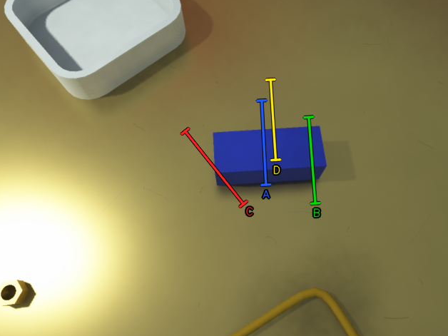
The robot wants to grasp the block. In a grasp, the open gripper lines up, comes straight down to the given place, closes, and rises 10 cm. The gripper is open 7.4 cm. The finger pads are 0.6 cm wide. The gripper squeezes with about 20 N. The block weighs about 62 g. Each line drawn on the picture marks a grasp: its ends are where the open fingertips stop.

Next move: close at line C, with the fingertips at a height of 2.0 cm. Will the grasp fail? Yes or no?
Yes
